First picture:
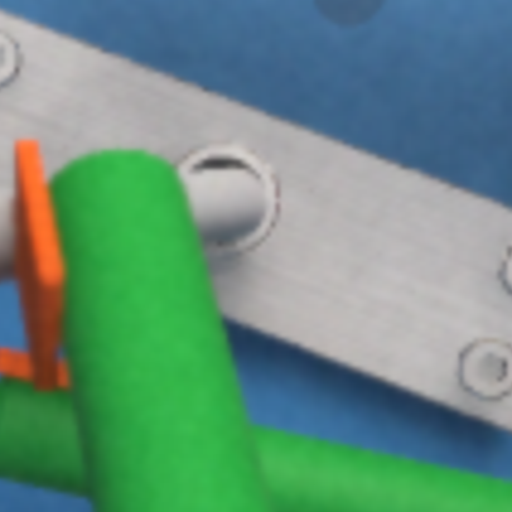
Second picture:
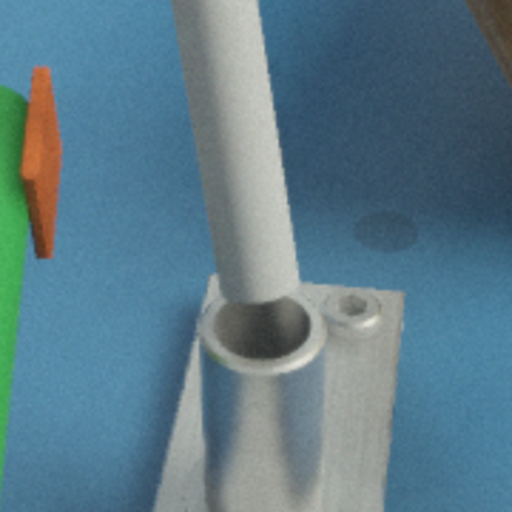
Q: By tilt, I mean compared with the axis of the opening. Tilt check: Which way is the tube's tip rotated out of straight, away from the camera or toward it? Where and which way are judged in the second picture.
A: The tip is rotated 20° toward the camera.

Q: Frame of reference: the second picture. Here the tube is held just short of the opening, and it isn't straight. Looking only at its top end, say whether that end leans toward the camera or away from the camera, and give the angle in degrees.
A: Away from the camera, 20°

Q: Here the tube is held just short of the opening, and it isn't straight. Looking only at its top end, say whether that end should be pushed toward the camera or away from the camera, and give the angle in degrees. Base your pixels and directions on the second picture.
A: Toward the camera, 20°

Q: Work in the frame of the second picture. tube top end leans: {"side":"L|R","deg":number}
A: {"side":"L","deg":8}

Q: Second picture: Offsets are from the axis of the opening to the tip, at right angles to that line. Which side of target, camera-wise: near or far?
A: Near.

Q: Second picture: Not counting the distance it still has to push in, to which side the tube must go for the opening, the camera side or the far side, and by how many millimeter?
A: To the far side, 1 mm.

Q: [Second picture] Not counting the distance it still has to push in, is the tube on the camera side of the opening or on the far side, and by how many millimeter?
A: On the camera side, 1 mm.
